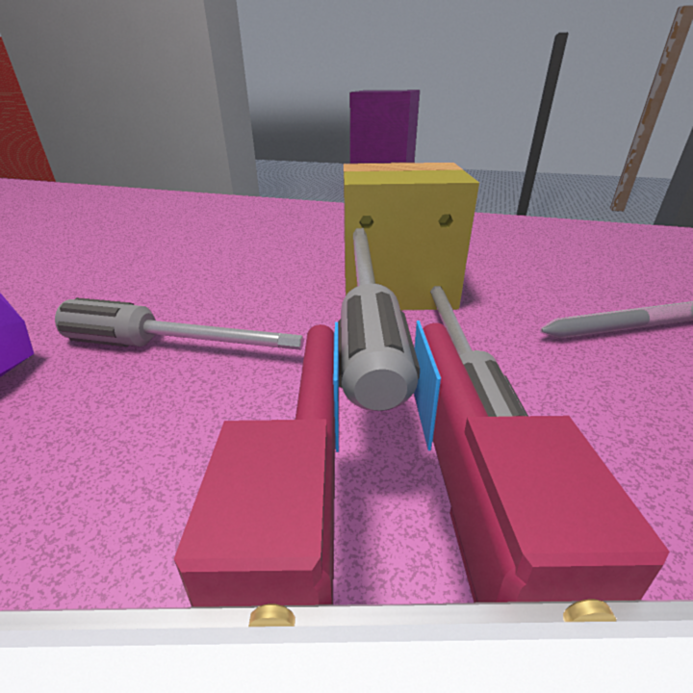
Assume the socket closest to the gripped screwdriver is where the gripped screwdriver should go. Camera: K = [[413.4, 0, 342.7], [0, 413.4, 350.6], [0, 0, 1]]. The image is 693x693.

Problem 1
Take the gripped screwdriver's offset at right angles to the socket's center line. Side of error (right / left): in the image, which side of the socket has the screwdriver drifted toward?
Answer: Left

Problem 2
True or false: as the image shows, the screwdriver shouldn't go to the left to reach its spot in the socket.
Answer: True

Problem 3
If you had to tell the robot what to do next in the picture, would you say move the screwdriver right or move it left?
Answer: I'd say move it right.

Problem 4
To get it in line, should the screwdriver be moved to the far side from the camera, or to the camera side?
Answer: To the camera side, 4.6 mm.

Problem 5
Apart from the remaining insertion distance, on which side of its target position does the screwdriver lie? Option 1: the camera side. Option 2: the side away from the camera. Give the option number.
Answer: 2
